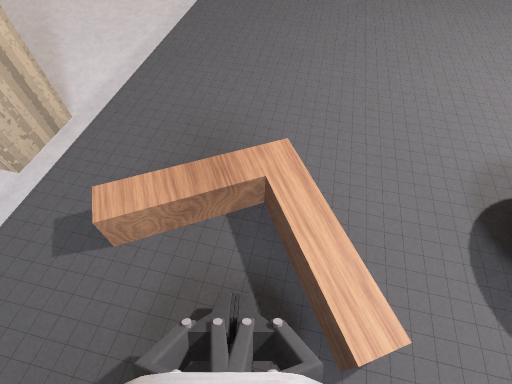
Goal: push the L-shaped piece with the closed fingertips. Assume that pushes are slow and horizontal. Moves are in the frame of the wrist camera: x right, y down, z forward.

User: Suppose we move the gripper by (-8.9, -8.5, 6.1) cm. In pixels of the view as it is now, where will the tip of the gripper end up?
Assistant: (131, 168)

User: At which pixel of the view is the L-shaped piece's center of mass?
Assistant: (253, 217)

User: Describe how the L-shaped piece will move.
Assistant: It slides, and turns clockwise by about 30° (seen from above).
